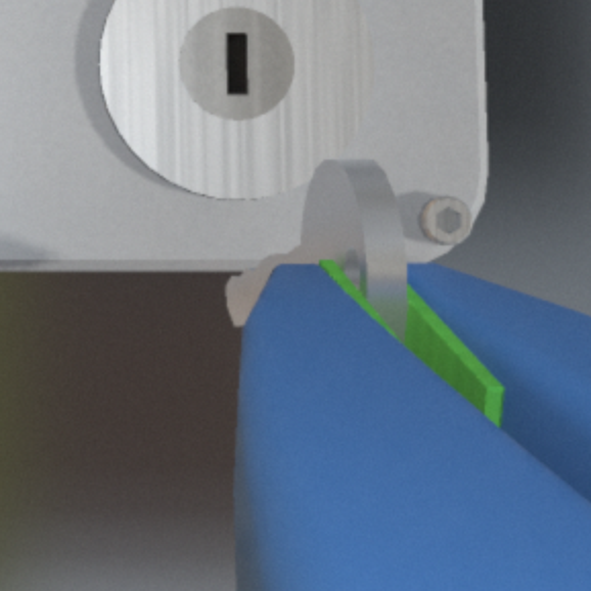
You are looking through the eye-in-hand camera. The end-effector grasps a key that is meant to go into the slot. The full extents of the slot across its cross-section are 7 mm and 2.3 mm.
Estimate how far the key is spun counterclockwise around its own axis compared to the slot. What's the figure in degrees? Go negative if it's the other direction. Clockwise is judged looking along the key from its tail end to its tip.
0

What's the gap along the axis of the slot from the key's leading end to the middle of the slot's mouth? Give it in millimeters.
Hard to tell when looking along the axis: roughly 0 to 15 mm. A look from the side would help.

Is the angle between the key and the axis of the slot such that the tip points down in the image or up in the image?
down

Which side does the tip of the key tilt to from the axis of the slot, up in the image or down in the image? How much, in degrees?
4° down

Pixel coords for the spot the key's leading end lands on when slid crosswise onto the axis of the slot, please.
[251, 56]

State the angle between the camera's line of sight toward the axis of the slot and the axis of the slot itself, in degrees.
14

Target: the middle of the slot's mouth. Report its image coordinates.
[236, 63]

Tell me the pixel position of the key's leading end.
[235, 295]

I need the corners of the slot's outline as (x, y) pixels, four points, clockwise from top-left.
[225, 32], [246, 32], [248, 94], [226, 95]

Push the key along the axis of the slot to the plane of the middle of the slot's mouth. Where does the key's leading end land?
[221, 293]

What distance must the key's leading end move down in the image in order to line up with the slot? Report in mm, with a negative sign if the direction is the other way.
-25

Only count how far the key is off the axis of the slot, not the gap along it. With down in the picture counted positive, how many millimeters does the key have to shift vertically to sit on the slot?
-25 mm
